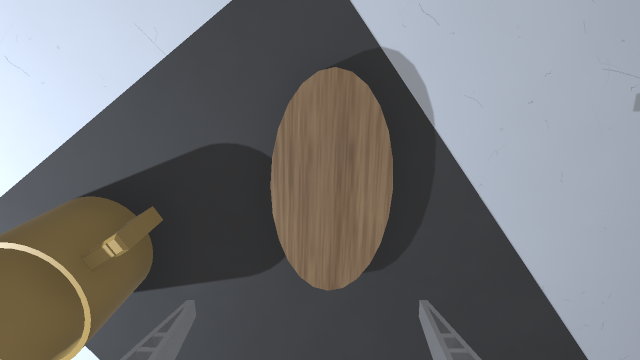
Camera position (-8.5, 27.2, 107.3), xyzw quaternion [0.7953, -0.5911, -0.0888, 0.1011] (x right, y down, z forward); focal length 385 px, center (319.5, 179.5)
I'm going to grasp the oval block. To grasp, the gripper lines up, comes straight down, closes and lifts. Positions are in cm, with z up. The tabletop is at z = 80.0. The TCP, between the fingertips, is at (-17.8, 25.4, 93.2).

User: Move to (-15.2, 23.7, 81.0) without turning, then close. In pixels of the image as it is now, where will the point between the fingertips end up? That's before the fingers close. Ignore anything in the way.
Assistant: (348, 182)

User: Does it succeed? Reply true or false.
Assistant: false

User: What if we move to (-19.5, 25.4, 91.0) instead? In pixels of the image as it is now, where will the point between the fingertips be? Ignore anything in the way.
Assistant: (299, 310)

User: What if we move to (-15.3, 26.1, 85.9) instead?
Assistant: (312, 194)

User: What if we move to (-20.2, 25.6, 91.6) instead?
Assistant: (289, 330)
